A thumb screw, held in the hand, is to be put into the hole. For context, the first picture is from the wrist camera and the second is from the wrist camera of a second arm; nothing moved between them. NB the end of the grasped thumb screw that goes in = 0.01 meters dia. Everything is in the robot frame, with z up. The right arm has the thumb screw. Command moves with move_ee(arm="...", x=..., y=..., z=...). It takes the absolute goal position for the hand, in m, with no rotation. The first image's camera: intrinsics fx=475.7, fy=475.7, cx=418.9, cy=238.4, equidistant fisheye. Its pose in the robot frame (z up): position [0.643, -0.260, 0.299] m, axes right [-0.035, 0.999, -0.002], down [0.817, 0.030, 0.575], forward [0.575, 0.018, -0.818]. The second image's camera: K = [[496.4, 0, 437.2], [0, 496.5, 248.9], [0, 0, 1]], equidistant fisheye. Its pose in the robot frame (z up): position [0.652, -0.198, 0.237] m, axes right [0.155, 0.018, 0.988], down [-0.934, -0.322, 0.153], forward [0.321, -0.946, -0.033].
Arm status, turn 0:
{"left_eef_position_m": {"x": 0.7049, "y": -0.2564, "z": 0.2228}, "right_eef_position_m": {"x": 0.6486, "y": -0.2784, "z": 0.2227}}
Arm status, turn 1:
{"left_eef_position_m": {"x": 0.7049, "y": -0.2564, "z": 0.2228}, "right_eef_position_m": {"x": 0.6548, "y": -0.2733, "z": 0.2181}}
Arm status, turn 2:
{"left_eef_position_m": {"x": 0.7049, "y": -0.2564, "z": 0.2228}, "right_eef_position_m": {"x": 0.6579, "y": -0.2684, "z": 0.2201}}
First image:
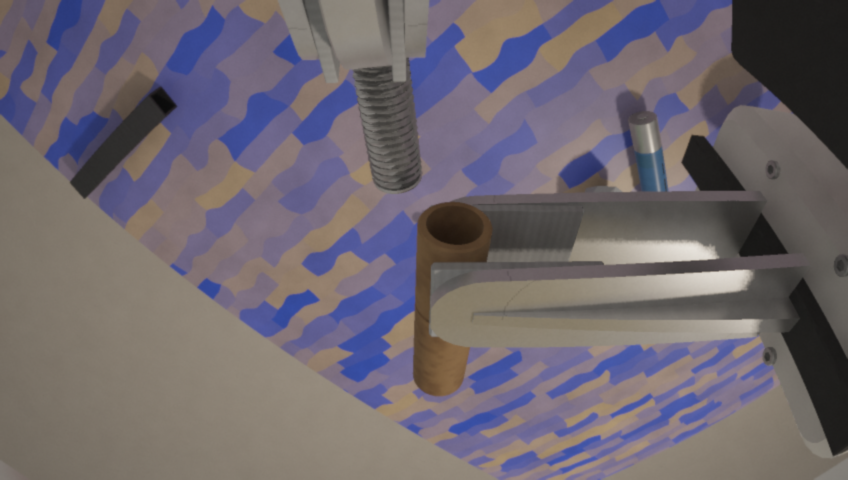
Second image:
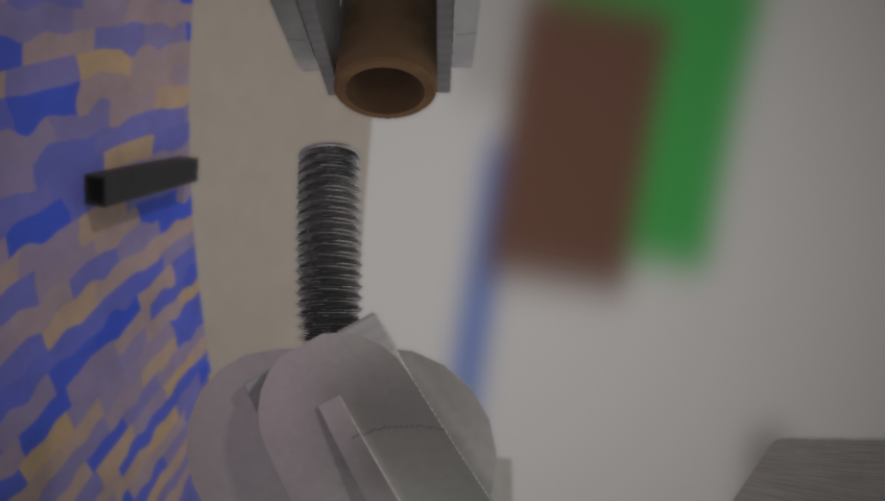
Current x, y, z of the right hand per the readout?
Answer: {"x": 0.6579, "y": -0.2684, "z": 0.2201}

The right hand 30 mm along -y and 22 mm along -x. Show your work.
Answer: Now at {"x": 0.6579, "y": -0.2684, "z": 0.2201}
Move by {"x": -0.0220, "y": -0.0300, "z": 0.0000}
x: 0.6579 - 0.0220 = 0.6359
y: -0.2684 - 0.0300 = -0.2984
z: 0.2201 + 0.0000 = 0.2201
Answer: move_ee(arm="right", x=0.6359, y=-0.2984, z=0.2201)
